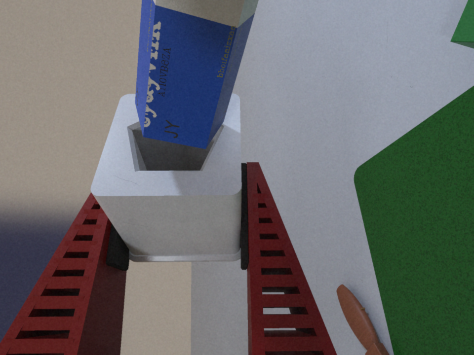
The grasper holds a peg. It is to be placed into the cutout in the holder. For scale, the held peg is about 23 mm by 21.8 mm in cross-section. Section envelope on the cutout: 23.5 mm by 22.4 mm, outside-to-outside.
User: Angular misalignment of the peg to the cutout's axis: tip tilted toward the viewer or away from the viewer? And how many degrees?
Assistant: toward, 7°

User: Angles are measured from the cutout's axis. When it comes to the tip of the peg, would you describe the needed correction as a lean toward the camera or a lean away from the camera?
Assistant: Away

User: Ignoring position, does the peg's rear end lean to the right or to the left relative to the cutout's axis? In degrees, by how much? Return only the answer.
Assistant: right, 18°

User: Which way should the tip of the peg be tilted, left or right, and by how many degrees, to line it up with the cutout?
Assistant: Right, 18 degrees

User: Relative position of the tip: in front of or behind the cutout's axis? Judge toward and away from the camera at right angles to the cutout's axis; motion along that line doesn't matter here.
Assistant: behind

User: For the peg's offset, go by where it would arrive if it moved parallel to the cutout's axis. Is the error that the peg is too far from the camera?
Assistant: Yes
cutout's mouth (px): [173, 137]
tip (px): [179, 120]
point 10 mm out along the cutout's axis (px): [166, 107]
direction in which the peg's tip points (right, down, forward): [-0.27, 0.72, 0.64]
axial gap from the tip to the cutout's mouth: 4.5 mm
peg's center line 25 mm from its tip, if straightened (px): [159, 20]
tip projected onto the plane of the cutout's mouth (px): [181, 132]
